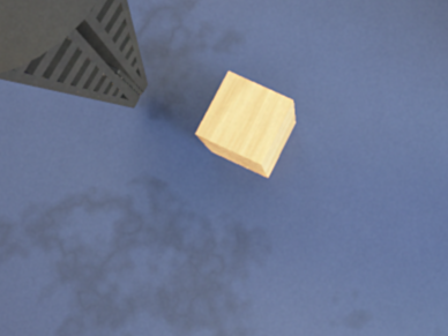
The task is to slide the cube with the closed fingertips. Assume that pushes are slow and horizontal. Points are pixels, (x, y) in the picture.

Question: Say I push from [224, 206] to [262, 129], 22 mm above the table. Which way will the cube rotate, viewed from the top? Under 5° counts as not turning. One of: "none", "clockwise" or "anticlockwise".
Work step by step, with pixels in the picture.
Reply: In the picture, it goes mostly up.
The center of mass is at [249, 127]. Projected to the push's height, it's at [247, 122].
The push's line passes right of the center of mass.
Pushing up, right of the center of mass, turns it counterclockwise.
Answer: anticlockwise
